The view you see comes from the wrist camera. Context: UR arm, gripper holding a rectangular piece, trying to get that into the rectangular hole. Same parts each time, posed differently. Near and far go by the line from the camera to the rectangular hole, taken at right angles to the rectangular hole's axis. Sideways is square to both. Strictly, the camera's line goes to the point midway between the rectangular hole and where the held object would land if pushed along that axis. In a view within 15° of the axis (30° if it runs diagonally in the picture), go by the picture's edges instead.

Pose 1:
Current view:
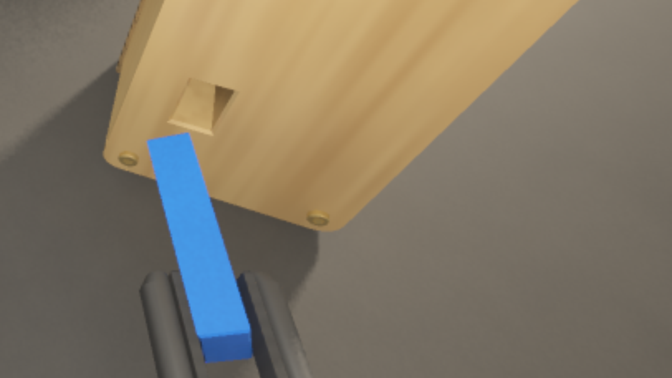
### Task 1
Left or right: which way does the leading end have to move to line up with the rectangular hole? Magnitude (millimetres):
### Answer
Right, 4.4 mm
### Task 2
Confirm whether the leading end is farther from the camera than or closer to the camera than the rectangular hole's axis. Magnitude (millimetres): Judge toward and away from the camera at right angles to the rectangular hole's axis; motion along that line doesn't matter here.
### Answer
Closer, 1.5 mm
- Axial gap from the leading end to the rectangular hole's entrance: 13.3 mm

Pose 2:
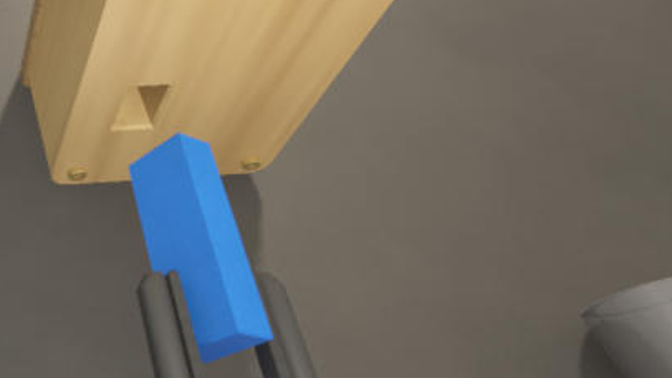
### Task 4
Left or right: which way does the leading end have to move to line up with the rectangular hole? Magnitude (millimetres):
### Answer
Left, 1.6 mm
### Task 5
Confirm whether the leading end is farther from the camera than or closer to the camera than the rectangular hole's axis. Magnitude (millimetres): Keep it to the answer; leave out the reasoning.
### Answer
Closer, 0.7 mm
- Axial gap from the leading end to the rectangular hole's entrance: 11.2 mm

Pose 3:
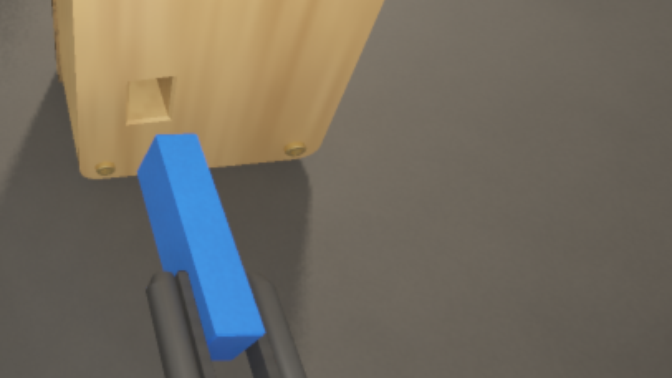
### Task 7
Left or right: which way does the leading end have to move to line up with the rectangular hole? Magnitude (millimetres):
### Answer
Left, 0.1 mm
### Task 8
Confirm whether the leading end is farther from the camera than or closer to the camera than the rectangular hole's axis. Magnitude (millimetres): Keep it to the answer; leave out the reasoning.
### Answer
Farther, 0.2 mm
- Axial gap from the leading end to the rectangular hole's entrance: 11.3 mm

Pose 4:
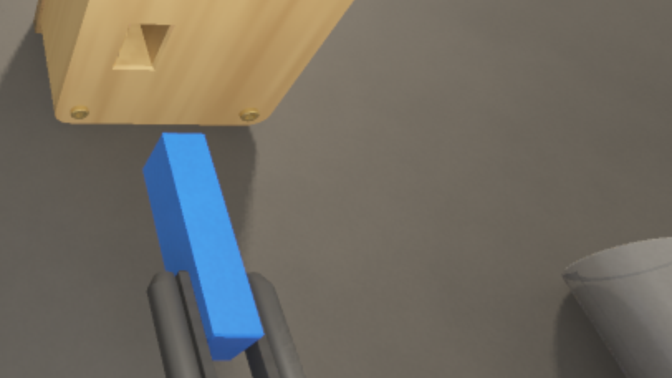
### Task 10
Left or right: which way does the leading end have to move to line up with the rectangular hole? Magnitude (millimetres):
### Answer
Left, 0.2 mm
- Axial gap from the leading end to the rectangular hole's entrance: 24.5 mm

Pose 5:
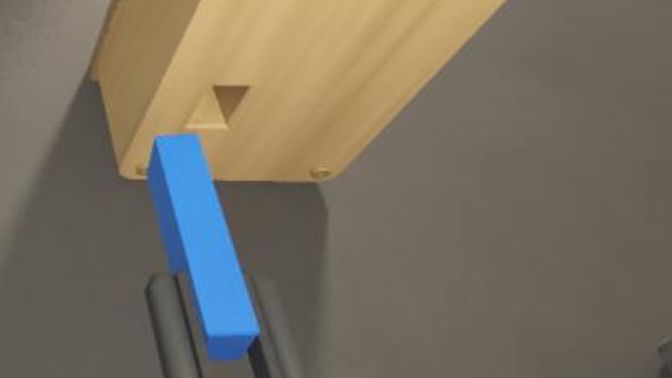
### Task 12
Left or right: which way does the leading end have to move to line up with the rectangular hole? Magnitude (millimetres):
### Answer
Right, 11.1 mm
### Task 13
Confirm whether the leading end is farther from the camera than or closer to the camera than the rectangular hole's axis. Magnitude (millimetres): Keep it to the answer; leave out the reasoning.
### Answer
Closer, 8.7 mm
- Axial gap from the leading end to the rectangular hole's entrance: 12.3 mm

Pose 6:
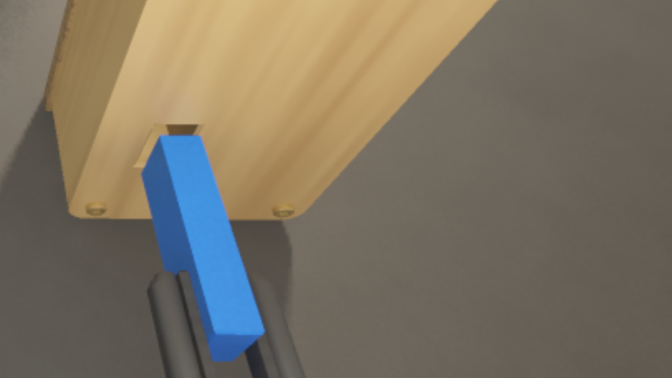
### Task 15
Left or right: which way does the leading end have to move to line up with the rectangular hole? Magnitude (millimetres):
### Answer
0.0 mm
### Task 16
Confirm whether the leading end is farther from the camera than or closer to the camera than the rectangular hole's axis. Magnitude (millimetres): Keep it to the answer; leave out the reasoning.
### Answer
Farther, 0.1 mm
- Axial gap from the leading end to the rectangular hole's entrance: 1.4 mm

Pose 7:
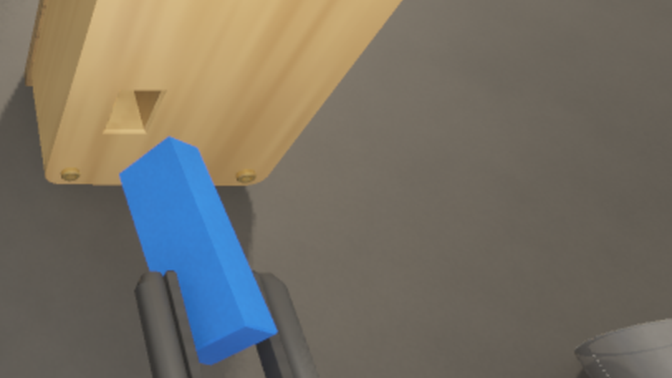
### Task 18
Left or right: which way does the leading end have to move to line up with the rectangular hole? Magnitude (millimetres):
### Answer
Left, 2.0 mm
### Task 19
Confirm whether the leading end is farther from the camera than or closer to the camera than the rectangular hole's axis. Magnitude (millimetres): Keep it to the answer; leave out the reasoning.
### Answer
Closer, 1.2 mm
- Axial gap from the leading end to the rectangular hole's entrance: 12.0 mm

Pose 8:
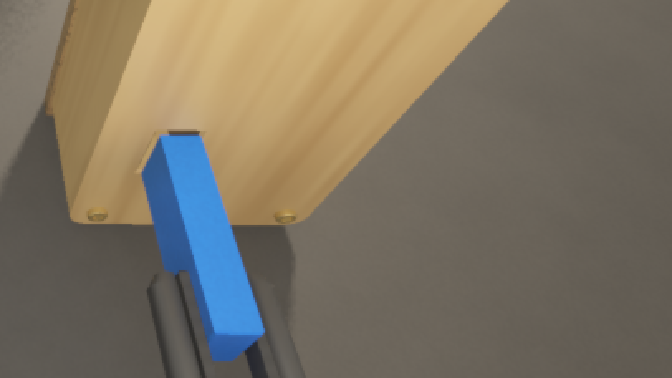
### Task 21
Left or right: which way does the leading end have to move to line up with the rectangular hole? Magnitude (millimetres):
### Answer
0.0 mm
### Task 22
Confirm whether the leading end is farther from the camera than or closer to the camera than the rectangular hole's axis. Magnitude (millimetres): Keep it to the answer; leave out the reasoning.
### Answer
0.0 mm
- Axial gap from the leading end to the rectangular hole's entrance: 0.1 mm
